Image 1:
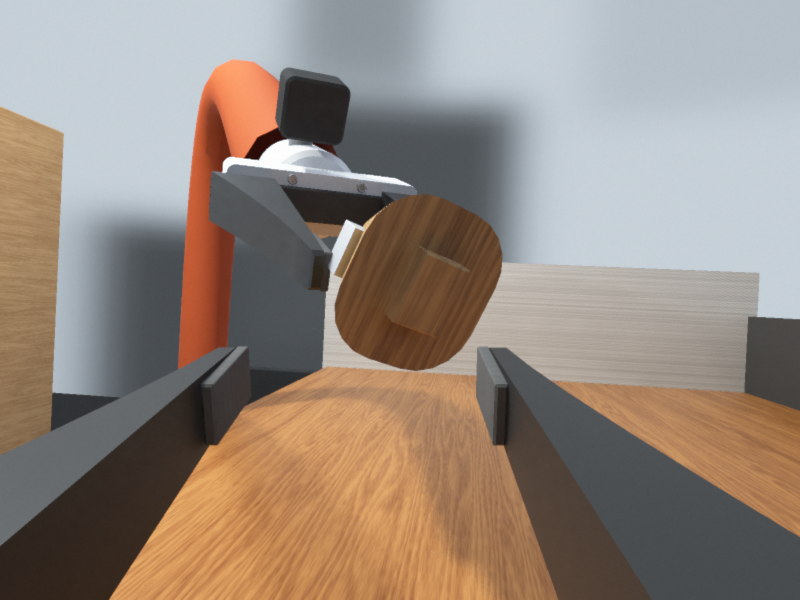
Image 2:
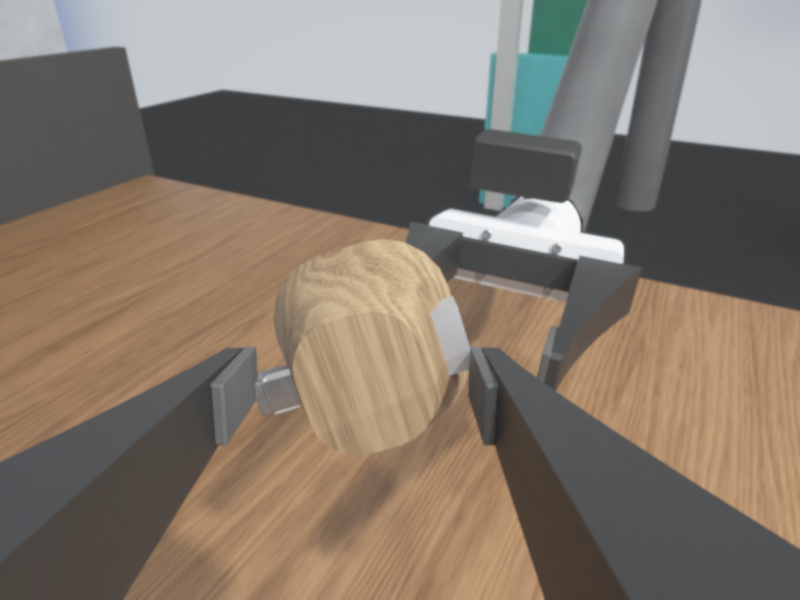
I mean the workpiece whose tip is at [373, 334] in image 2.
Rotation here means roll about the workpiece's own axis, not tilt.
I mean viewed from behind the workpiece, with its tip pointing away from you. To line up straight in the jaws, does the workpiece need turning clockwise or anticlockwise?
Clockwise

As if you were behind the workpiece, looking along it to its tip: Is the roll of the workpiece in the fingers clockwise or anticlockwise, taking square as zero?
Anticlockwise

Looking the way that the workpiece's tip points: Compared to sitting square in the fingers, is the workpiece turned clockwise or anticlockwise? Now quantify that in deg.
Anticlockwise, 17°

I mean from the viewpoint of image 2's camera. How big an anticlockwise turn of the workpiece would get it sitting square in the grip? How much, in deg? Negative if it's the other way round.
-17
